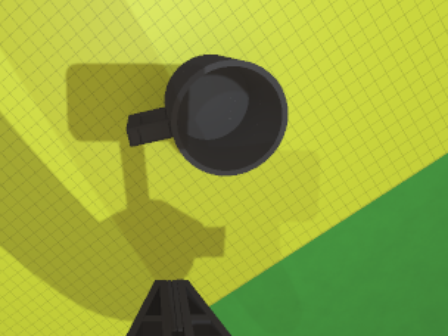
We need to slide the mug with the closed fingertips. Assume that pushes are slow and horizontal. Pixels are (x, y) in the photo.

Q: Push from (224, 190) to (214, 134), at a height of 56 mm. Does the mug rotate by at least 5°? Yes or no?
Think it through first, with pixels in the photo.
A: In the photo, it goes mostly up.
The center of mass is at (207, 109). Projected to the push's height, it's at (211, 114).
The push's line passes through the center of mass.
Pushing up, through the center of mass, slides it with almost no turn.
Answer: No
